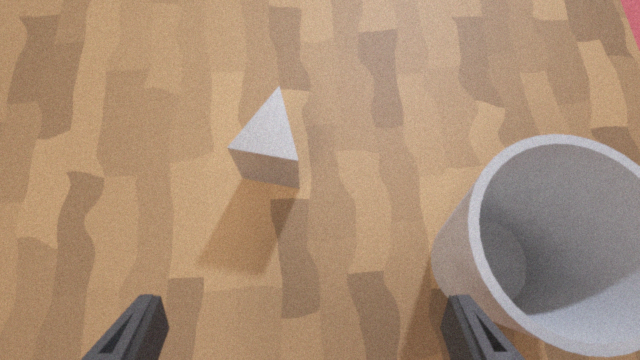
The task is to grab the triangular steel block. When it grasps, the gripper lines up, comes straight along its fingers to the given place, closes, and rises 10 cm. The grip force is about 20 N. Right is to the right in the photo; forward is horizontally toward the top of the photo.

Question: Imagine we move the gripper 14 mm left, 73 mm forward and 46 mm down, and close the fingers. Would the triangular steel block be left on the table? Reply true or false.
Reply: false
